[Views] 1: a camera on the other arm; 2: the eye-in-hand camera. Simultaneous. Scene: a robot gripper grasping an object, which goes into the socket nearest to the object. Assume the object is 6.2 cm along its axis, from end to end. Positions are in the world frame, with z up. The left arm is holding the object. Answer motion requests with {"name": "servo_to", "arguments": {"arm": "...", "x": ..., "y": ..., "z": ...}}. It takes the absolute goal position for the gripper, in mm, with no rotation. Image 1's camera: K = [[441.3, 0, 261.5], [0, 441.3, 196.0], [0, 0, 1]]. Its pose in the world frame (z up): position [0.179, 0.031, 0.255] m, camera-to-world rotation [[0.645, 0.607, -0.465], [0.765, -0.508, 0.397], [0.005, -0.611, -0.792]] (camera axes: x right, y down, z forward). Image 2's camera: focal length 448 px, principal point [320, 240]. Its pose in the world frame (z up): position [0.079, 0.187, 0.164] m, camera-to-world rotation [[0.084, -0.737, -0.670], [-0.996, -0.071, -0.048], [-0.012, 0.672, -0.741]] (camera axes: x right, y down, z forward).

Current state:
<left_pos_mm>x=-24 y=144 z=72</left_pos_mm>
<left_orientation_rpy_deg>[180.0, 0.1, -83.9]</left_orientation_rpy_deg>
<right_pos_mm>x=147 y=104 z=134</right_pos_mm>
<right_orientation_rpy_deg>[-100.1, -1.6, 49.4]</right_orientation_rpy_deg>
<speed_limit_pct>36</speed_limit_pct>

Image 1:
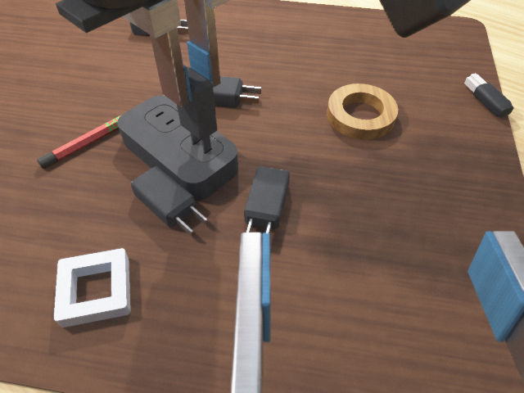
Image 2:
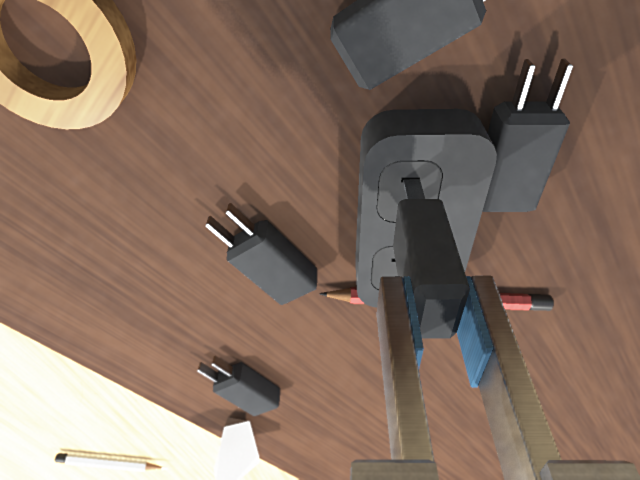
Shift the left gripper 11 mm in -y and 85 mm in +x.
{"name": "servo_to", "arguments": {"arm": "left", "x": 61, "y": 133, "z": 72}}

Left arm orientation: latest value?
[180.0, 0.1, -83.9]

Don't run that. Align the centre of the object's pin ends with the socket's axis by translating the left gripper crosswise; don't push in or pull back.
{"name": "servo_to", "arguments": {"arm": "left", "x": -24, "y": 144, "z": 72}}
